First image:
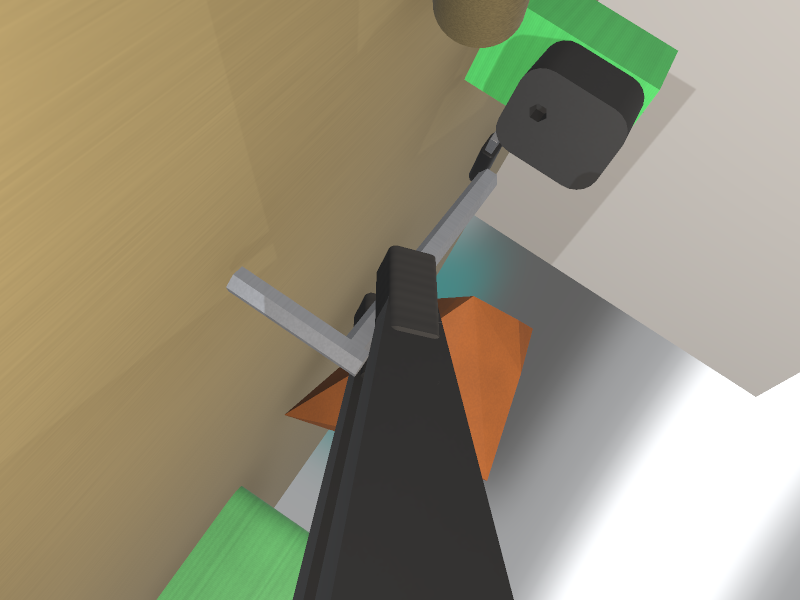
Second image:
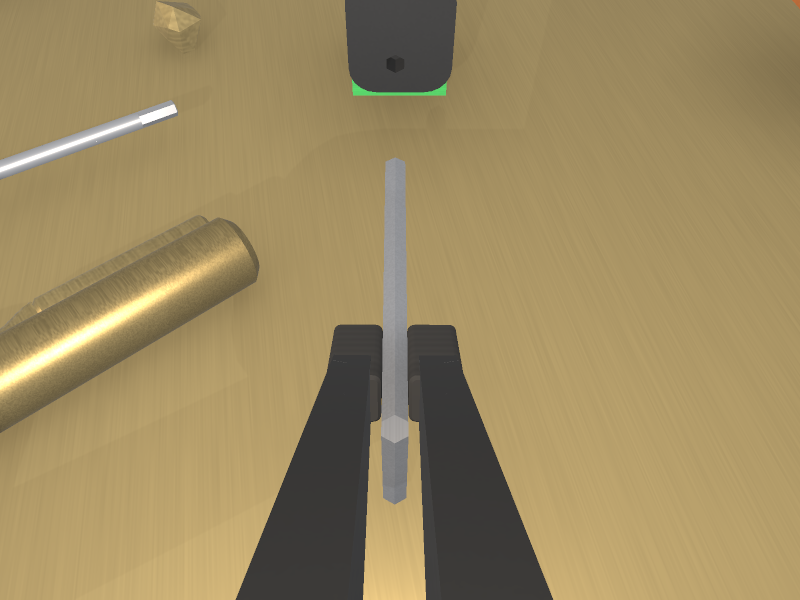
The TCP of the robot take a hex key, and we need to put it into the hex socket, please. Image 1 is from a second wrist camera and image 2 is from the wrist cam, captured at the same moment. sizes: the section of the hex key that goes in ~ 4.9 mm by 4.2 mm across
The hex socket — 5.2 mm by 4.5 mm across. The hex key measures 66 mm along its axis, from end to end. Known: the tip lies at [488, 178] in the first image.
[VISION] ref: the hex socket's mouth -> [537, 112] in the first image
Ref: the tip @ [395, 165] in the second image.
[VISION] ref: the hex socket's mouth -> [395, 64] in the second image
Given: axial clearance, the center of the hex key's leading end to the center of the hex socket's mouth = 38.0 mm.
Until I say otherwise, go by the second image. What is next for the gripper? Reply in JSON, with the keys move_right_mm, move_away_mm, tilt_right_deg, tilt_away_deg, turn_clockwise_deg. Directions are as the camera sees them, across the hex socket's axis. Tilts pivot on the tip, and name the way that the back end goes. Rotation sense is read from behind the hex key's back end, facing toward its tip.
{"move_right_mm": 0.0, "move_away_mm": 0.0, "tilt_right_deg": 0, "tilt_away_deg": 0, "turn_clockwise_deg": 0}
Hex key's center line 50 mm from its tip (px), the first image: [388, 305]
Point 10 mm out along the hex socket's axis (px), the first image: [526, 128]
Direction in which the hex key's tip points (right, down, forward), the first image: [0.43, -0.57, 0.70]
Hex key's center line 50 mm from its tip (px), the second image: [394, 361]
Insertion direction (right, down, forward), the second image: [0.00, -0.78, 0.62]
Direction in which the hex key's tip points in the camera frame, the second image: [0.00, -0.79, 0.62]
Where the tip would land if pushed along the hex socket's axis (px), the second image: [395, 64]
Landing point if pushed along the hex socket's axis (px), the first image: [537, 112]

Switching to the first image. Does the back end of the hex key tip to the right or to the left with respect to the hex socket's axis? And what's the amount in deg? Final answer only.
Left, 0.3°

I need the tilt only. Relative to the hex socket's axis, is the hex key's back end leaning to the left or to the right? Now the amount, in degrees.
Left, 0.3°
